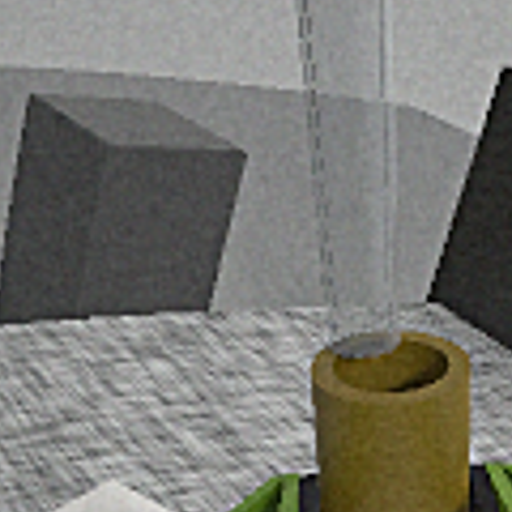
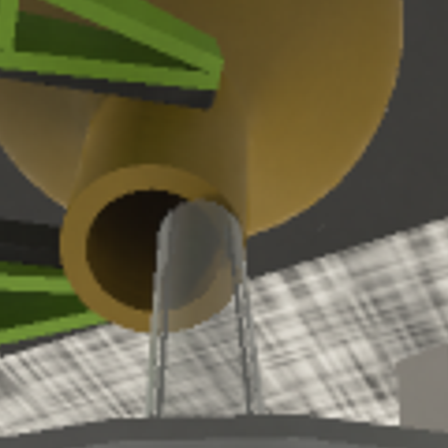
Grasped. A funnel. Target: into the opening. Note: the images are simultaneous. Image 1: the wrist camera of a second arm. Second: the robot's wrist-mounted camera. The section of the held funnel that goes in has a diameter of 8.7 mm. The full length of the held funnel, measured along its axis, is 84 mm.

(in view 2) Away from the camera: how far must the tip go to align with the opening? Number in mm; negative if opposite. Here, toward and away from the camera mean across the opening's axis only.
2.1

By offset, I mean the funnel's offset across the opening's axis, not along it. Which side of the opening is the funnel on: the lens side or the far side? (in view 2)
the lens side

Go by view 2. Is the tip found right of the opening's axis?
yes
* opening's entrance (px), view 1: [390, 364]
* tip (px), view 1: [363, 343]
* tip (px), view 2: [200, 238]
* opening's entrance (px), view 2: [153, 252]
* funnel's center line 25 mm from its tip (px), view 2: [204, 398]
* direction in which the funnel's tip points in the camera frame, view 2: [-0.05, -0.56, 0.83]
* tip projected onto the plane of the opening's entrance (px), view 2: [200, 234]
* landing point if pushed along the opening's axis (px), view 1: [363, 349]

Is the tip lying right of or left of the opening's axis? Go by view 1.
left

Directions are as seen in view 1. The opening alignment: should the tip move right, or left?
right
